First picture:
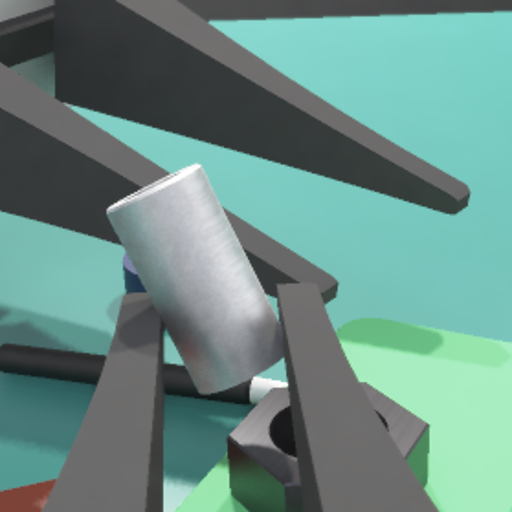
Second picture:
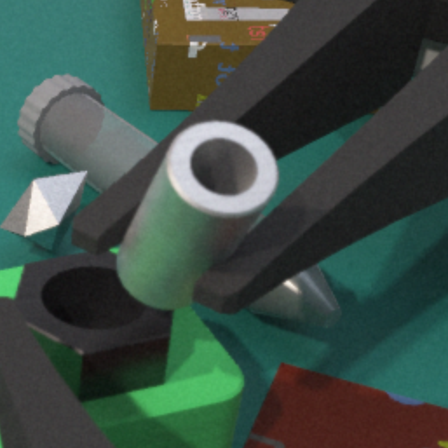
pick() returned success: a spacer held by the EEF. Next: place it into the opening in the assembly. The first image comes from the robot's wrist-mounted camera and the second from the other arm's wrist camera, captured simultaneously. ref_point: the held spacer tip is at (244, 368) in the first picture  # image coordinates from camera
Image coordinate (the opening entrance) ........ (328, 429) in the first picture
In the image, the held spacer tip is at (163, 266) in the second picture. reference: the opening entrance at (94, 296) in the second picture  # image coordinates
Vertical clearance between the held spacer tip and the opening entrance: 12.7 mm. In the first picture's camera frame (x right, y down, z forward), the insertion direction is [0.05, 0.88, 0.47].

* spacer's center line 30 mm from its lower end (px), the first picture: (157, 197)
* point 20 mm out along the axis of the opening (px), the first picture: (327, 320)
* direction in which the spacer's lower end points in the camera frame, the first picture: [0.44, 0.88, 0.18]
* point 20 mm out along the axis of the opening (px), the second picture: (102, 204)
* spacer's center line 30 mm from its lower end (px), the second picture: (219, 173)
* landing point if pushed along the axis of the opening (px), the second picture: (156, 324)
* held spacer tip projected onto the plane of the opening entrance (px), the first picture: (248, 435)
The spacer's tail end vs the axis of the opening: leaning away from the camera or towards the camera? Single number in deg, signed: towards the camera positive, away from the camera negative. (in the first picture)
-15
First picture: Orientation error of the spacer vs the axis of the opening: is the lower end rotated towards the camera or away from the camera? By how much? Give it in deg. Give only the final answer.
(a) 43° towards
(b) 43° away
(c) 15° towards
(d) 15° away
c
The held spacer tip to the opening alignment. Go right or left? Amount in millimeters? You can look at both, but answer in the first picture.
right, 13.0 mm
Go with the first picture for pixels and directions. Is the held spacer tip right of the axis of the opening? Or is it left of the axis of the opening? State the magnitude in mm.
left, 13.0 mm
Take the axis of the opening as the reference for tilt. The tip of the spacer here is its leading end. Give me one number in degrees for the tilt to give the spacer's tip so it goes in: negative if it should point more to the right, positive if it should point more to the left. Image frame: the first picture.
+24°
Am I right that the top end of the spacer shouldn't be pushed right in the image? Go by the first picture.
No
